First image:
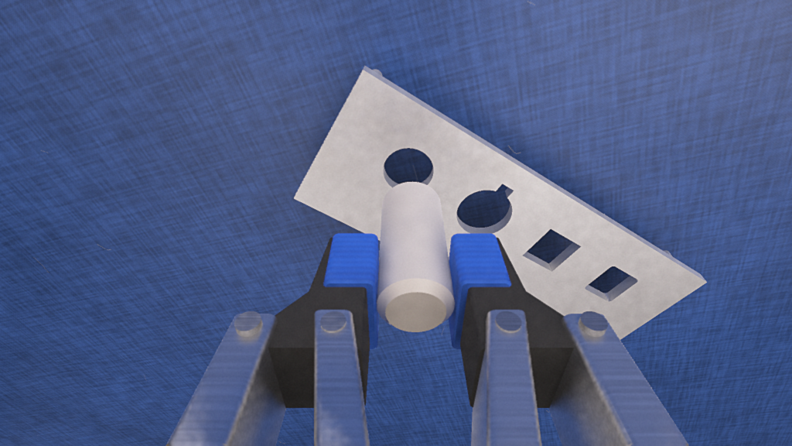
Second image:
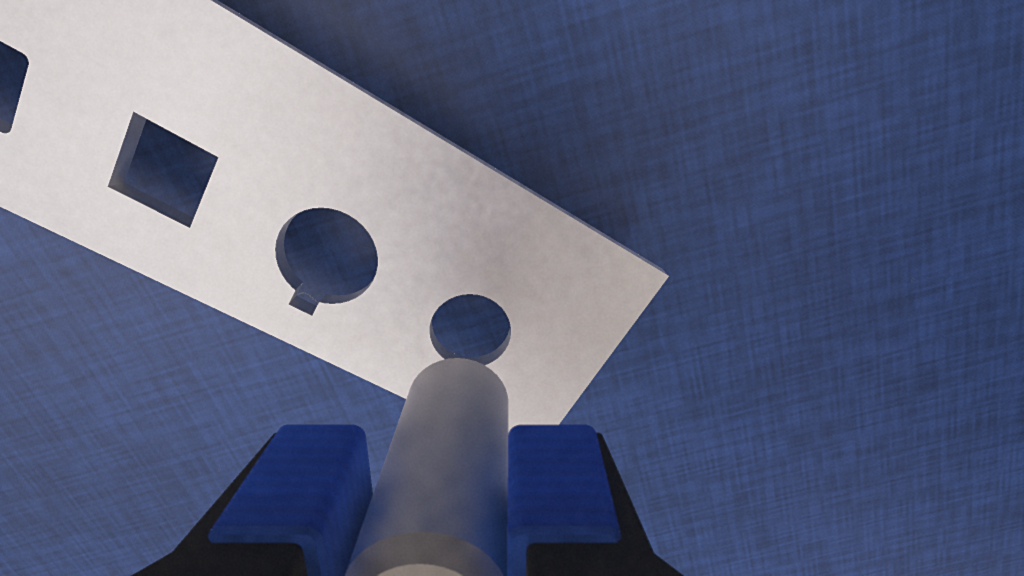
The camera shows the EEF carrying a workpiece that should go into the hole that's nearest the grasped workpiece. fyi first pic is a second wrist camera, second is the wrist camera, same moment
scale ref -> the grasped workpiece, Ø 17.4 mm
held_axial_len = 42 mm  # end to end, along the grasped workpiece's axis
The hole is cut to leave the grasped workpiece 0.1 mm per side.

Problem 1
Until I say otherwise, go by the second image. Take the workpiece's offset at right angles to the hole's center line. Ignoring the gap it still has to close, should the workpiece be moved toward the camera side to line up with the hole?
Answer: Yes
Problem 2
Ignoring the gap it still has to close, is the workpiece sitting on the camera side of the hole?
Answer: No
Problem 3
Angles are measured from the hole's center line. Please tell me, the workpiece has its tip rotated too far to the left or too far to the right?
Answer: Too far to the right.
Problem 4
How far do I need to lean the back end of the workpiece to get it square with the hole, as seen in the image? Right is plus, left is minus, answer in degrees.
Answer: 2°
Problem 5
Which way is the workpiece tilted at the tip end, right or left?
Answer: Right
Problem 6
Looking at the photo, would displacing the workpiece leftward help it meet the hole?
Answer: No
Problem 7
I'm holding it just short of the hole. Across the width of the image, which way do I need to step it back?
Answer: To the right.
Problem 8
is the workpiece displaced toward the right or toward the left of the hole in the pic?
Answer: toward the left
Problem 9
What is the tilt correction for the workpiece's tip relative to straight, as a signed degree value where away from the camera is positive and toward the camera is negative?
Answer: -2°
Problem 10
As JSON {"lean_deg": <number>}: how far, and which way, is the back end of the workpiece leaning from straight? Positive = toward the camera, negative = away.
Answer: {"lean_deg": 2}
